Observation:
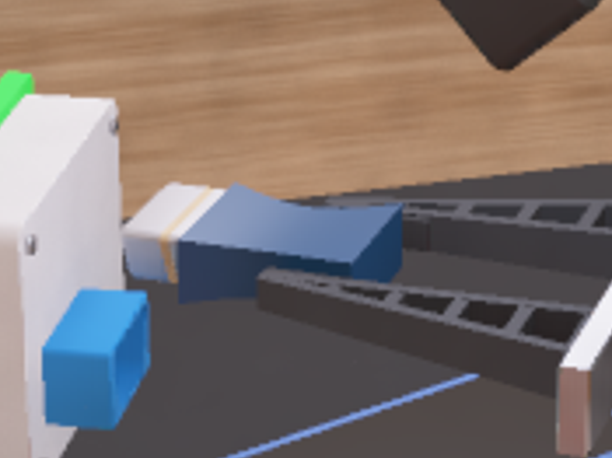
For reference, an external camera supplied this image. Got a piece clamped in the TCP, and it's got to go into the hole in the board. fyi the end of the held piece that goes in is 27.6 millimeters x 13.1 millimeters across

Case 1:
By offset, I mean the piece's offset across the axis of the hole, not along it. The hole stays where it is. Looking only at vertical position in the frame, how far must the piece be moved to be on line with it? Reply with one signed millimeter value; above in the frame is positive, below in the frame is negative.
-26.8 mm
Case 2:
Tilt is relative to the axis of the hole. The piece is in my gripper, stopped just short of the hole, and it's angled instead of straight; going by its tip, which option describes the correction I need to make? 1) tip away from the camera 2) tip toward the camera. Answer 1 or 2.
2
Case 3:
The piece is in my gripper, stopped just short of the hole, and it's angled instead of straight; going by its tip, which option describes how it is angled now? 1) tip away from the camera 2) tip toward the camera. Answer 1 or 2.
1
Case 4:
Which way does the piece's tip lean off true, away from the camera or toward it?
Away
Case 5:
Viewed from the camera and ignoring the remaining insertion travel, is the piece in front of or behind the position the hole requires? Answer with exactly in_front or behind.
in_front
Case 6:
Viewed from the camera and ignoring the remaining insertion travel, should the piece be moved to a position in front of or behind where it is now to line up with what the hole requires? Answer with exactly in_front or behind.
behind
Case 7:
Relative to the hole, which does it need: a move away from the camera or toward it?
away
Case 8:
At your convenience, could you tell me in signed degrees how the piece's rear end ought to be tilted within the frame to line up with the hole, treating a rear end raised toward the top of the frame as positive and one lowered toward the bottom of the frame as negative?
+4°
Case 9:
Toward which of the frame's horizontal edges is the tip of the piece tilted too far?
Toward the top edge
